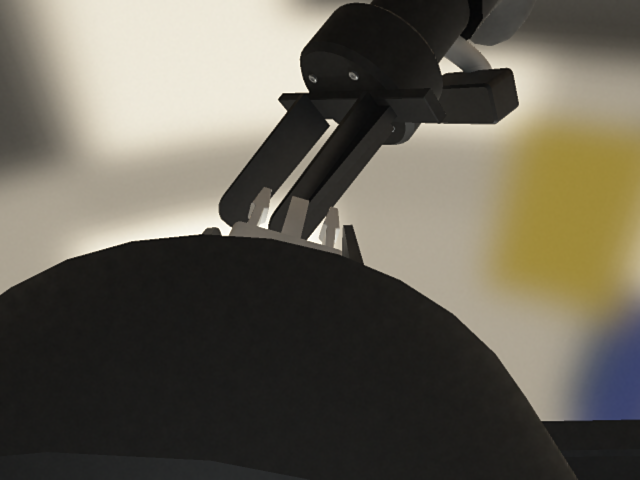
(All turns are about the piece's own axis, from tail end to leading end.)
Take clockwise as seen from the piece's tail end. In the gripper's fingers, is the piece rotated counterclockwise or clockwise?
Clockwise
